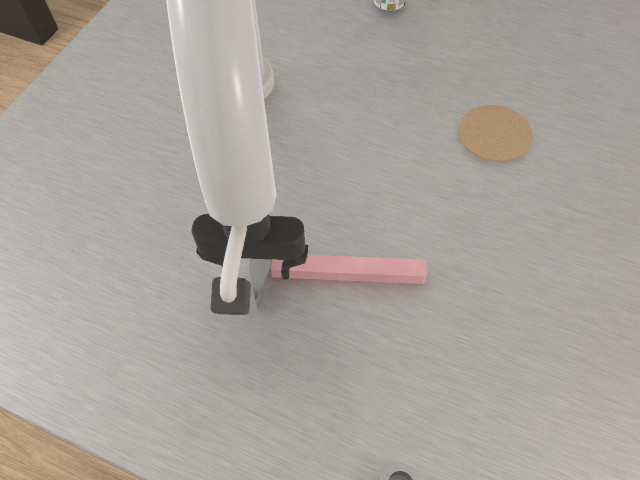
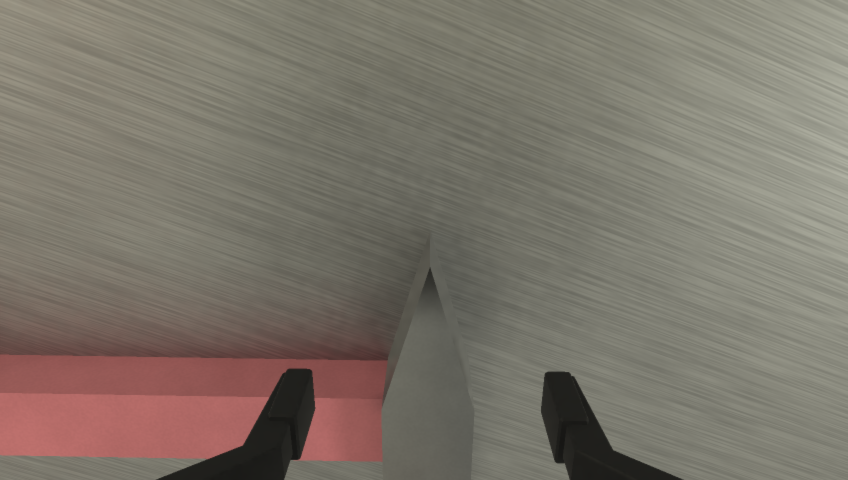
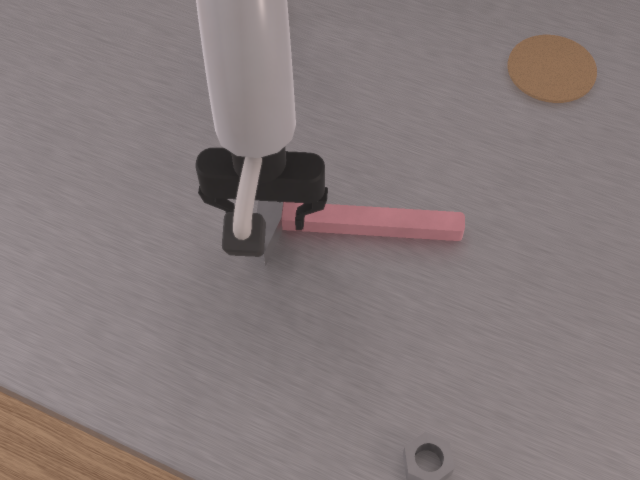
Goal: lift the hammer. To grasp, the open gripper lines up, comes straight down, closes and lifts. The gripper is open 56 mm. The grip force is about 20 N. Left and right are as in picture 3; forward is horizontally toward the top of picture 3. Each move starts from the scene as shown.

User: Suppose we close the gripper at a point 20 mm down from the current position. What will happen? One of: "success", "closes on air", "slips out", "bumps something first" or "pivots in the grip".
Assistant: success

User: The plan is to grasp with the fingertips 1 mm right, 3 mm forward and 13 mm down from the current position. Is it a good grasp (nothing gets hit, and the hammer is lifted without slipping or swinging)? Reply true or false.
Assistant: true

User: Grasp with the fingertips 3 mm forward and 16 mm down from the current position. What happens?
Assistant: It's held firmly, and lifts cleanly.
